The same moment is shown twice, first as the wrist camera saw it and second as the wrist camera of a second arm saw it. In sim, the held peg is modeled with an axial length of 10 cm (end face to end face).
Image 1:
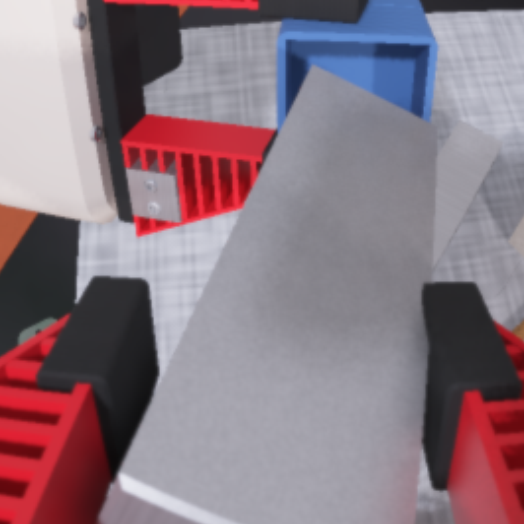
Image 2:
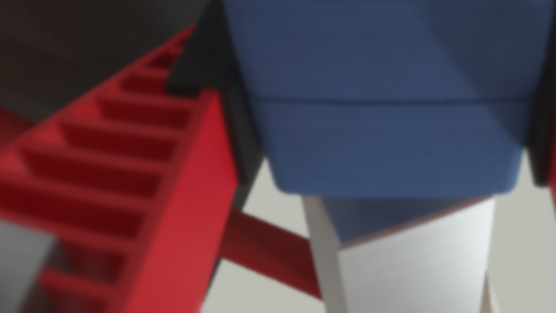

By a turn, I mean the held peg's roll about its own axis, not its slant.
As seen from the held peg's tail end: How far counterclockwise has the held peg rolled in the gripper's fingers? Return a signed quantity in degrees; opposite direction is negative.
-23
